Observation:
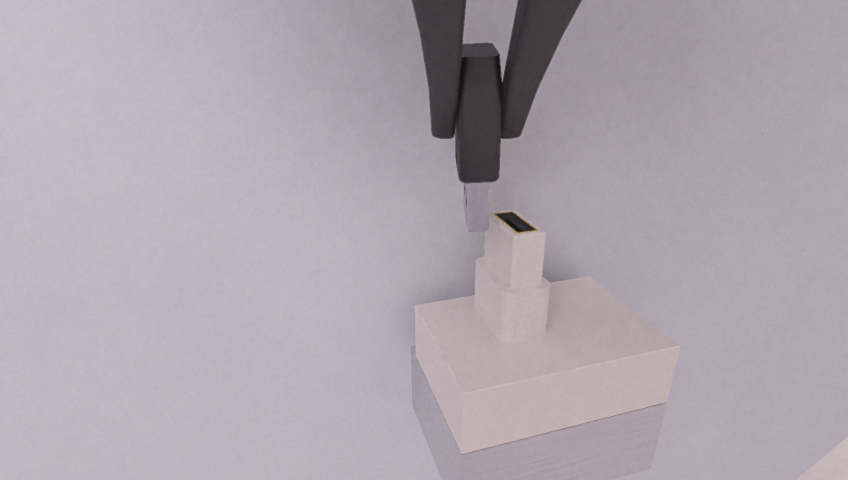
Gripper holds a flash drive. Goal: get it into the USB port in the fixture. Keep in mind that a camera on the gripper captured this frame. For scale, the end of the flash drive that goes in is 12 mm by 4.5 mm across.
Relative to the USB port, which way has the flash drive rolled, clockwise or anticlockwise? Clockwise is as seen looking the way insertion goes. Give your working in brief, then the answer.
Across its leading end, its midline runs from [465, 218] to [485, 218]
Matched to the USB port, that would run from [466, 220] to [484, 216]
So it's rolled about 17° clockwise
=> clockwise

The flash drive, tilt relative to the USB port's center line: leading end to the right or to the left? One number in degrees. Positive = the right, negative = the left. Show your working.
Leading end at [475, 218]
30 mm back along its center line: [477, 81]
If it were straight, that would be at [480, 78]
The difference has a component of 2.2 px to the left
At about 5.13 px/mm, that's 2.2 / 5.13 = 0.4 mm
Its rear end leans asin(0.4 / 30) = 1° that way, so its leading end points to the right
=> 1

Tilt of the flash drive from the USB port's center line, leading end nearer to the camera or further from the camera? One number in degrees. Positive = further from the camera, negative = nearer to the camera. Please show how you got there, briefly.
If it were straight, the flash drive would be seen about 69° from end-on
It's seen about 61° from end-on
Its rear end leans 69 - 61 = 8° nearer to the camera, so its leading end points further from the camera
=> 8

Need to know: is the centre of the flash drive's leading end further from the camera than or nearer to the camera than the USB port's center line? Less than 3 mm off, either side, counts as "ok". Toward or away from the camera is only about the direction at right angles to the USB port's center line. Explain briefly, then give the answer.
Leading end at [475, 218], USB port at [514, 221]
Gap along the axis ≈ 2.3 mm
Pushed straight in, it lands at [475, 227]
Its miss has a component of 7.9 px nearer to the camera
Scale that way ≈ 1.64 px/mm
Offset = 7.9 / 1.64 = 4.8 mm
=> nearer

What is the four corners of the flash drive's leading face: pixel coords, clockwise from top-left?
[463, 206], [482, 205], [488, 231], [467, 232]

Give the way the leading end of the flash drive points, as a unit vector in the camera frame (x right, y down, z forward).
[0.05, 0.85, 0.52]

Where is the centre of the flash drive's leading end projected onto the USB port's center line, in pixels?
[515, 212]
